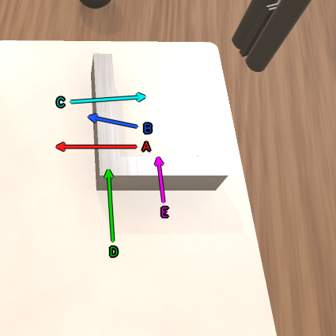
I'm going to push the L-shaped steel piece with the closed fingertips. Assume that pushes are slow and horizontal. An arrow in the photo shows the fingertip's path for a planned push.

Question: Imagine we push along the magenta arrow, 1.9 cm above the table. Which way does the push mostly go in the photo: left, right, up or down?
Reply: up

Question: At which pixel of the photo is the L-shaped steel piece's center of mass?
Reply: (130, 141)

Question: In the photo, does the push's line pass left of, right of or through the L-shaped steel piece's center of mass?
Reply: Right of it

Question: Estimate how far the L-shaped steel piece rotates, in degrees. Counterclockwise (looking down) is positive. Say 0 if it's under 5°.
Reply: 13
